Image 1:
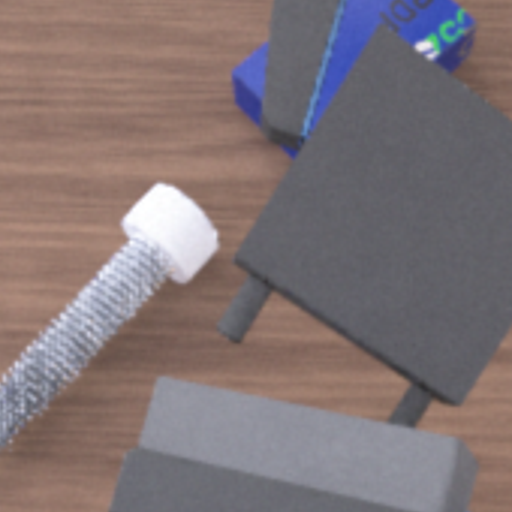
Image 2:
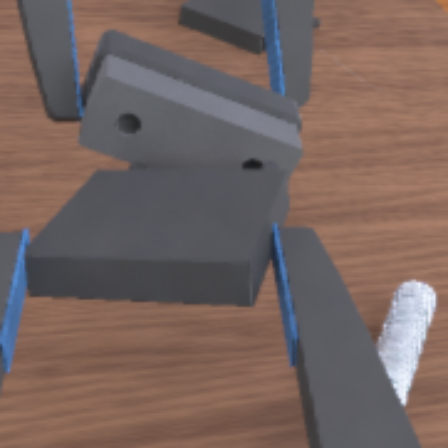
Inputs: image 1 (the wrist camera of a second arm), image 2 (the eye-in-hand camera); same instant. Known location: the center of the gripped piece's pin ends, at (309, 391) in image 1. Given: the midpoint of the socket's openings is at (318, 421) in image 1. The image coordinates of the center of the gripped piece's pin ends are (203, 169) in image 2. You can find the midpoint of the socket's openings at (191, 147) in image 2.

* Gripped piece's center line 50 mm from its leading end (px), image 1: (477, 125)
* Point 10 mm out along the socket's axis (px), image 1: (335, 361)
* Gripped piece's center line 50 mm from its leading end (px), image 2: (136, 274)
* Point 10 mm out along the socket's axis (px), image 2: (192, 170)
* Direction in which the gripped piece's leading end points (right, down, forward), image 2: [0.27, -0.47, 0.84]
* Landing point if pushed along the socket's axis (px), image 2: (202, 159)
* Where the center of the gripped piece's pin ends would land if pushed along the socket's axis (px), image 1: (301, 419)

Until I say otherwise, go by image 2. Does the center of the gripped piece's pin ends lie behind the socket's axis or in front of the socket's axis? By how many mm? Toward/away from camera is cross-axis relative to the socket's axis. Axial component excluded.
Behind, 3.3 mm

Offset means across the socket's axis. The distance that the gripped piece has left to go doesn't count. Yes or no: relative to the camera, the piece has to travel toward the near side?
Yes

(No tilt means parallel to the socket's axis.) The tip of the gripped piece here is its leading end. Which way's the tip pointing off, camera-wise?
Away from the camera.

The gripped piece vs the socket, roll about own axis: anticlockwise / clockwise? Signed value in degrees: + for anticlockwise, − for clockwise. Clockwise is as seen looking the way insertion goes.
30

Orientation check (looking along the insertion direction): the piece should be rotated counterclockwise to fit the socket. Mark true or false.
False
